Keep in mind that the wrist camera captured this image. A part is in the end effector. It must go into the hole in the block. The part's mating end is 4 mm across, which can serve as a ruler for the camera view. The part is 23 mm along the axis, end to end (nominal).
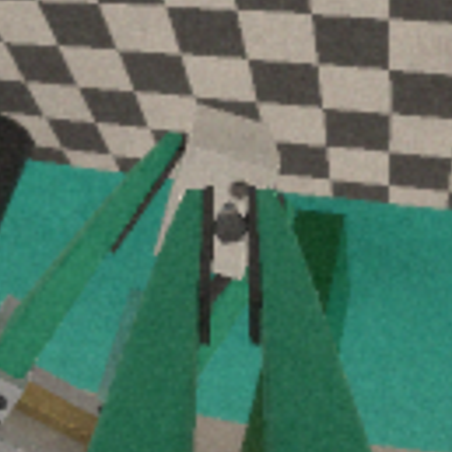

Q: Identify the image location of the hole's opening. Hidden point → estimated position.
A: (239, 190)
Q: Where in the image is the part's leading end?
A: (228, 210)
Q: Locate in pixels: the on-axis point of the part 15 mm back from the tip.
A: (229, 221)
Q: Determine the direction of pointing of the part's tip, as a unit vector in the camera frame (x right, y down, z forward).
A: [0.03, 0.01, 1.00]
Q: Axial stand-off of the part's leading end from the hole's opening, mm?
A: Can't tell exactly from nearly end-on: probably 0 to 20 mm. A look from the side would settle it.
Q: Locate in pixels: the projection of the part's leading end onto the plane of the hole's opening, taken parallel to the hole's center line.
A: (228, 193)
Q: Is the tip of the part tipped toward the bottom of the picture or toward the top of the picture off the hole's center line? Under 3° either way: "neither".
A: Down
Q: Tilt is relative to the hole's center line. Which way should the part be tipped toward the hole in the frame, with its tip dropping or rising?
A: rising
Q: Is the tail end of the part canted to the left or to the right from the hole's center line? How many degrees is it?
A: 0°
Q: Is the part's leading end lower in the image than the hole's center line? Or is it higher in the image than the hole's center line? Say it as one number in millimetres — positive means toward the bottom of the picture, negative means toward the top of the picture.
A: 1
